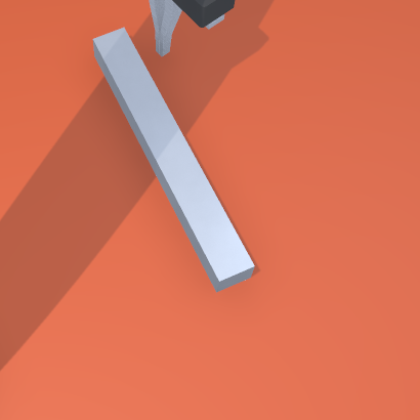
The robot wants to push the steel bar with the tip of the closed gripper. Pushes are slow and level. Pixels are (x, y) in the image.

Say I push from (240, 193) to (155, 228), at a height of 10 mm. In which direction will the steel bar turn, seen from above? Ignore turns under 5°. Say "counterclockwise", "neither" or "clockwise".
clockwise

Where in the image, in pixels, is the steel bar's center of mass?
(167, 151)

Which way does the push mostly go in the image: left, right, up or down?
left
